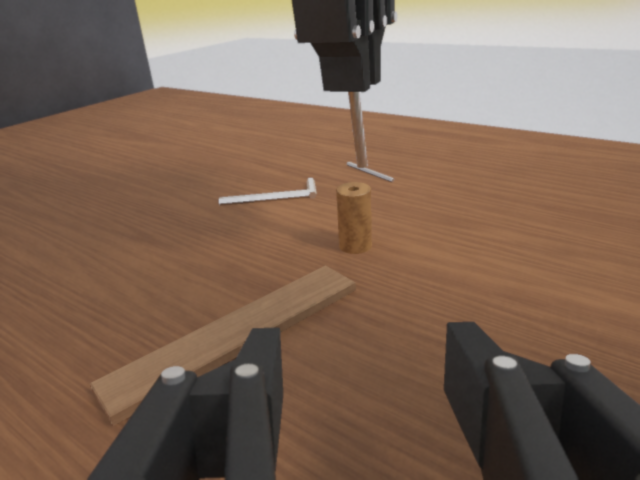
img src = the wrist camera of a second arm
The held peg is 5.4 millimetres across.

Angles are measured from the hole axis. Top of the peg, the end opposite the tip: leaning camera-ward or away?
Camera-ward
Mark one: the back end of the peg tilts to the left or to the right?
left
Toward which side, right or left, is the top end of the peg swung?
left
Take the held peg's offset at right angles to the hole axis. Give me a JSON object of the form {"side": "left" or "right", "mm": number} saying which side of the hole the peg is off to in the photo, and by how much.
{"side": "right", "mm": 4.9}
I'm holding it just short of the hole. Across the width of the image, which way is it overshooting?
To the right.
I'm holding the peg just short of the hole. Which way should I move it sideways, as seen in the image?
Left.
